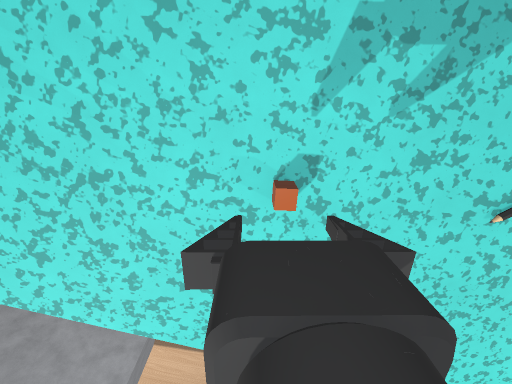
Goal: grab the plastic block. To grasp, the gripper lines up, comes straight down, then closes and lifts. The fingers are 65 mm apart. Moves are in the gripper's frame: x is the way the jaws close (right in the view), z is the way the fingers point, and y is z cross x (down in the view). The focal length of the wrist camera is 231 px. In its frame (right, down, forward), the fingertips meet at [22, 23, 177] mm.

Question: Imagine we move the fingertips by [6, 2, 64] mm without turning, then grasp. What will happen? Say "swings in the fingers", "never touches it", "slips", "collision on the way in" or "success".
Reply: success
